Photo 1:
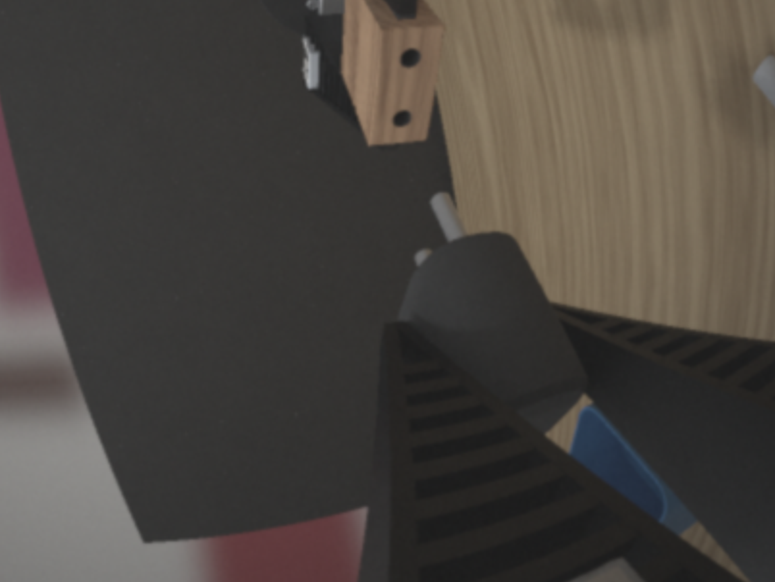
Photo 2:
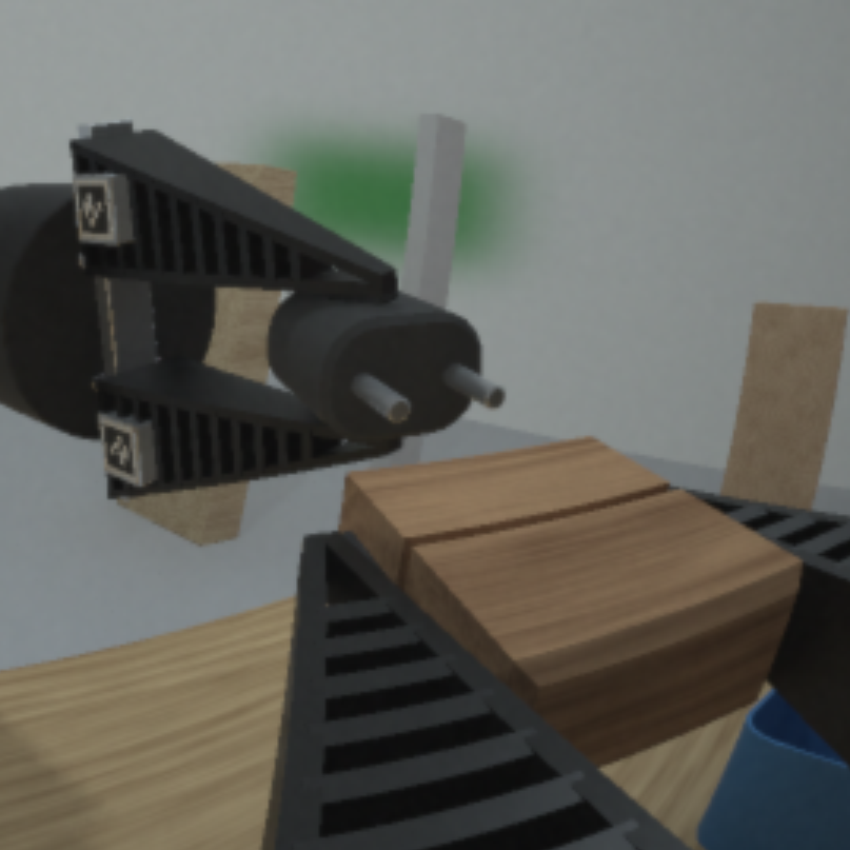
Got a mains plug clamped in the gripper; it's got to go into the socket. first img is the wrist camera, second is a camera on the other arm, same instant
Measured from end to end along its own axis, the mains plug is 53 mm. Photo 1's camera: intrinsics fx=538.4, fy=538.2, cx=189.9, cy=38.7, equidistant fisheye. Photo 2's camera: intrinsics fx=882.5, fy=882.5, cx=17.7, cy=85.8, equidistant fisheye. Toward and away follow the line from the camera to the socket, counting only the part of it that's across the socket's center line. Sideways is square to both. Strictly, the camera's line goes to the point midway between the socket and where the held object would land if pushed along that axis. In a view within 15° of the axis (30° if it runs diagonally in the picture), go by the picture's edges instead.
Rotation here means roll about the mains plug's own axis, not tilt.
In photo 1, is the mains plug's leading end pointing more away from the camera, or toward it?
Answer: Away
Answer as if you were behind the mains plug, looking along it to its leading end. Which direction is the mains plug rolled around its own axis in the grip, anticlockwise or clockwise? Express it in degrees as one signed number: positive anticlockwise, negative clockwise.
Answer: 7
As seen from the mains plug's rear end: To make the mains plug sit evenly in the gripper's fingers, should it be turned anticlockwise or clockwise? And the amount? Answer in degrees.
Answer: Clockwise, 7°
